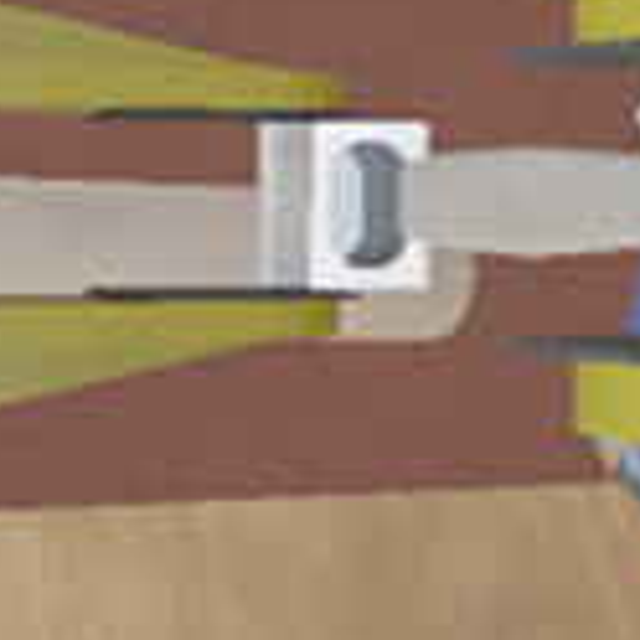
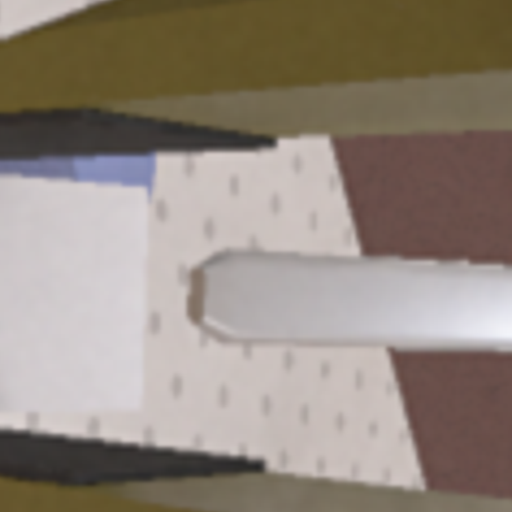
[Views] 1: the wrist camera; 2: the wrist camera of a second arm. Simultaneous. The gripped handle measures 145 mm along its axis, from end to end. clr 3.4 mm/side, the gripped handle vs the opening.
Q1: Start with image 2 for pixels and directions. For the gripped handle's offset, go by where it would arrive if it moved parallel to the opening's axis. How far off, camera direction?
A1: 1.7 mm too far from the camera.
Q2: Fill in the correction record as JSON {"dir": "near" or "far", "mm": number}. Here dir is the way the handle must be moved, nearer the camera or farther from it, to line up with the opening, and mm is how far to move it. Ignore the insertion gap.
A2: {"dir": "near", "mm": 1.7}
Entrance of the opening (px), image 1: [369, 205]
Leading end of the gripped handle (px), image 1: [409, 200]
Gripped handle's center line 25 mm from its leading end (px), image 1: [458, 200]
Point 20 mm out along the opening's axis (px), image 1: [401, 205]
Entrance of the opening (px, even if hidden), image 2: [88, 296]
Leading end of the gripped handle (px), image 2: [196, 295]
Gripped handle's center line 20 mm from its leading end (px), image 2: [331, 300]
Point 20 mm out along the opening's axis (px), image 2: [237, 302]
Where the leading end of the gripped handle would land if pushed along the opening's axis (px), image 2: [75, 289]
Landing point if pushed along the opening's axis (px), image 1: [383, 200]
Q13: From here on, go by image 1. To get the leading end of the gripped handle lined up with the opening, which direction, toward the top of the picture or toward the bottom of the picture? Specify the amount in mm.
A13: Down, 0.6 mm
